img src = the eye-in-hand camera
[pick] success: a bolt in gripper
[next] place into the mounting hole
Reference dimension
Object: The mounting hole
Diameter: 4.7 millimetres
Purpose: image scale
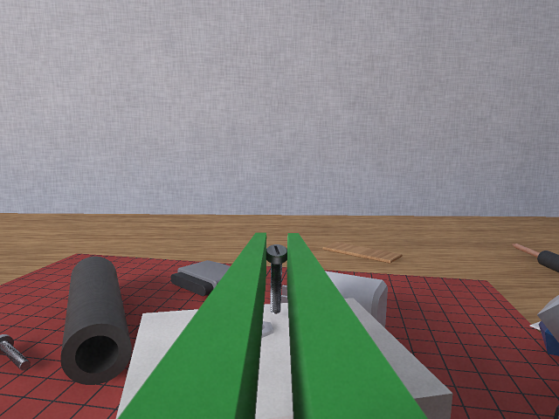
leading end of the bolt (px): x=275, y=310
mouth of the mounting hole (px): x=258, y=326
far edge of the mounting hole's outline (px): x=258, y=323
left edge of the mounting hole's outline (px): x=251, y=326
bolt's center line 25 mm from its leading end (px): x=276, y=255
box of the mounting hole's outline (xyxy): [251, 323, 265, 330]
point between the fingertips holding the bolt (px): x=276, y=256
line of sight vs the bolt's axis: 46.6°
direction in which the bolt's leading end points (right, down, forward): [-0.02, 0.87, 0.49]
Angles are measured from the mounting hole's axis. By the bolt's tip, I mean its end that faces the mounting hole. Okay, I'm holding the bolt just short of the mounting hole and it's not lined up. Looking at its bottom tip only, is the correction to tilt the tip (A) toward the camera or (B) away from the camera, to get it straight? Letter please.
A
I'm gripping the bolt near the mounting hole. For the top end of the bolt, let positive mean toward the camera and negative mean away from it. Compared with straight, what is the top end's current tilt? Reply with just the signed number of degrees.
19.7
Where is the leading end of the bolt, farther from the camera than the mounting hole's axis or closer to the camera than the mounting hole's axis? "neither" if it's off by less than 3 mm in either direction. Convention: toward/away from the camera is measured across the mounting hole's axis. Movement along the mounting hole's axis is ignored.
farther
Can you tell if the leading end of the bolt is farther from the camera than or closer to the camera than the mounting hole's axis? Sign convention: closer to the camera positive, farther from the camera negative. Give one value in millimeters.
-9.1
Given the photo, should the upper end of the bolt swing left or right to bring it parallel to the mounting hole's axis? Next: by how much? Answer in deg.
0.0°
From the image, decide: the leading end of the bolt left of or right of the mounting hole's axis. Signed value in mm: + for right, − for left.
6.0
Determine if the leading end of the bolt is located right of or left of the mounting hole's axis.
right
